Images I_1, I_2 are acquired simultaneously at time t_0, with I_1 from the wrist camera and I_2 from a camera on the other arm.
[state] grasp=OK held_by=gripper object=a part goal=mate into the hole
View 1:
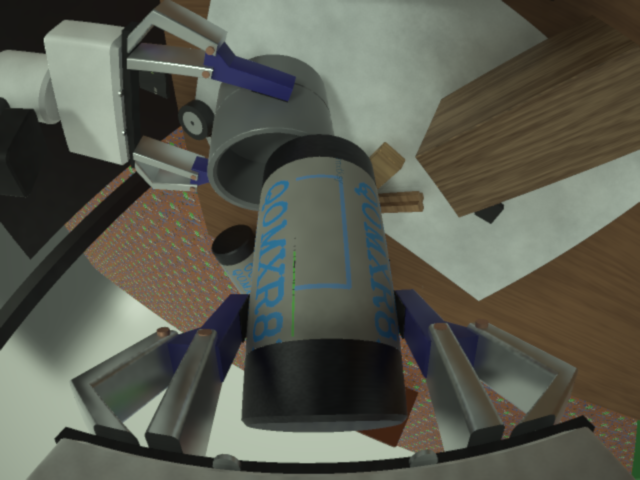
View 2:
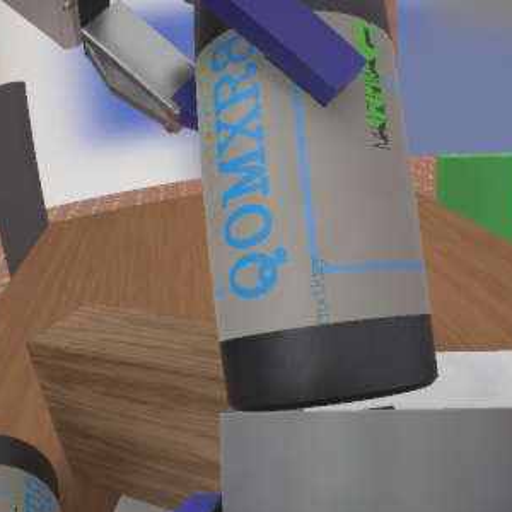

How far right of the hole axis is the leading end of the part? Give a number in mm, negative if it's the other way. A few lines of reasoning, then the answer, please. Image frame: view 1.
Leading end at (318, 175), hole at (273, 176)
Gap along the axis ≈ 4.9 mm
Pushed straight in, it lands at (317, 169)
Its miss has a component of 44.5 px right
Scale that way ≈ 1.7 px/mm
Offset = 44.5 / 1.7 = 26.2 mm
So: +26.2
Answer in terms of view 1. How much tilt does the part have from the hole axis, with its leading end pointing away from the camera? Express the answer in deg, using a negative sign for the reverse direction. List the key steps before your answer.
Leading end at (318, 175)
50 mm back along its center line: (320, 247)
If it were straight, that would be at (328, 254)
The difference has a component of 6.2 px closer to the camera
At about 0.88 px/mm, that's 6.2 / 0.88 = 7.0 mm
Its back end leans asin(7.0 / 50) = 8° that way, so its leading end points farther from the camera
So: +8
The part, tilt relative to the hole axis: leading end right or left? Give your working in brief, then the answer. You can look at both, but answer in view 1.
Leading end at (318, 175)
50 mm back along its center line: (320, 247)
If it were straight, that would be at (328, 254)
The difference has a component of 7.9 px left
At about 2.03 px/mm, that's 7.9 / 2.03 = 3.9 mm
Its back end leans asin(3.9 / 50) = 4° that way, so its leading end points right
So: right
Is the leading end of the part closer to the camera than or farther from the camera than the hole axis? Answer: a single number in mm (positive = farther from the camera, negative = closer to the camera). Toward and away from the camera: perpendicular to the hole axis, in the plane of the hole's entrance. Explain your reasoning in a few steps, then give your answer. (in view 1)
View 1: leading end at (318, 175), hole at (273, 176)
View 2: leading end at (333, 395), hole at (373, 410)
Let g be the gap along the axis, d the offset away from view 1's camera, and s the offset to the right in view 1
s ≈ 26.1 mm
In view 1 it looks 0.5 mm out along the axis: 0.78 g + 0.62 d - 0.05 s = 0.5
In view 2 it looks -11.9 mm across the axis (right is positive): 0.94 d - 0.34 s = -11.9
Solving: g = 4.9 mm, d = -3.2 mm
So: -3.2
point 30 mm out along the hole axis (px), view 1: (275, 219)
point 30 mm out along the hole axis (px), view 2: (371, 295)
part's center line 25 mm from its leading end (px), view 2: (322, 311)
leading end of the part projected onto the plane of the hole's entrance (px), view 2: (333, 411)
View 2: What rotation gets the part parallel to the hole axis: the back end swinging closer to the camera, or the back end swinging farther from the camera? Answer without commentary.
farther
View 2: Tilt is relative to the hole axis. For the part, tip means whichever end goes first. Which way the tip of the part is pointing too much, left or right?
It points too much to the right.
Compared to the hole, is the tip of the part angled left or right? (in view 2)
Right.
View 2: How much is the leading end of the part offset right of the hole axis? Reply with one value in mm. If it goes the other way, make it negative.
-11.0
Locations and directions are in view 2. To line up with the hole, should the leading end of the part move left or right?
right
